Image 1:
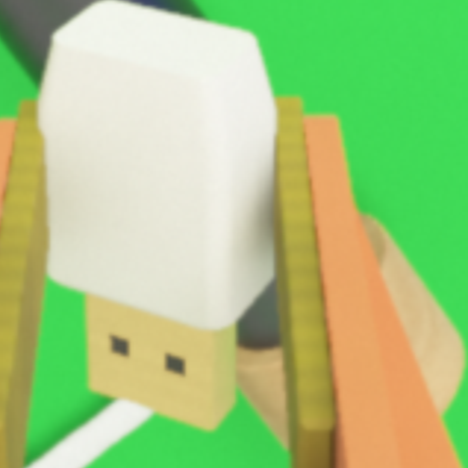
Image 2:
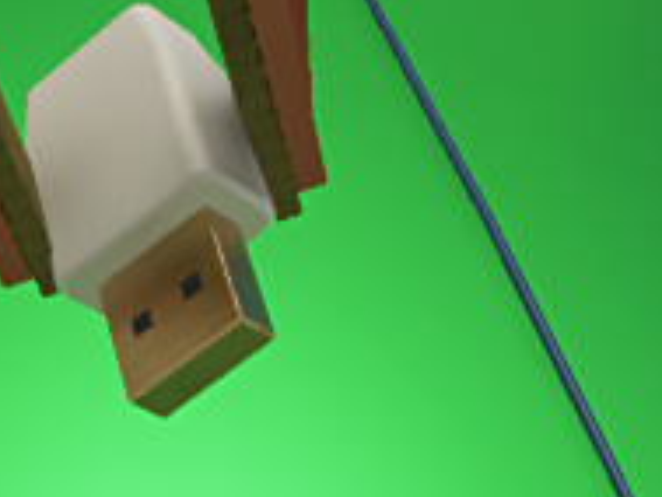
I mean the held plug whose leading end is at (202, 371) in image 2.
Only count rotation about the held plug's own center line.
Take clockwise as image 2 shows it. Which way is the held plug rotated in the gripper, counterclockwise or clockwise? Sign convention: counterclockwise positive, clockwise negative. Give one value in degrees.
29

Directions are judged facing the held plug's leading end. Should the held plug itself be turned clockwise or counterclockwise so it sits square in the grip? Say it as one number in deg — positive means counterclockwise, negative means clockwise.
-29

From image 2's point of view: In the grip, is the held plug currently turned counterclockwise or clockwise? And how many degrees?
Counterclockwise, 29 degrees

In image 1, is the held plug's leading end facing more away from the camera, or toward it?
Away
